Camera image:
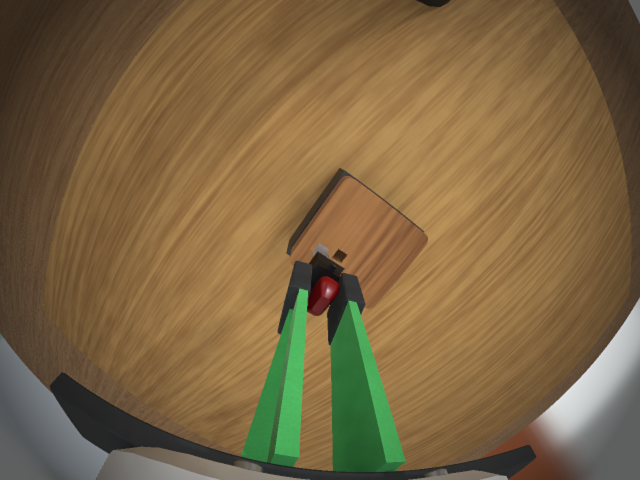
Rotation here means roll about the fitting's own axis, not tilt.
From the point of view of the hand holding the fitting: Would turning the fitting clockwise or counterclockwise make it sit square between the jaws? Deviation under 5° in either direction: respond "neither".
counterclockwise

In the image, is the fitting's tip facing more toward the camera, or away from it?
away

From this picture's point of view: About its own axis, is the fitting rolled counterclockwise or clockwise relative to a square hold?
clockwise
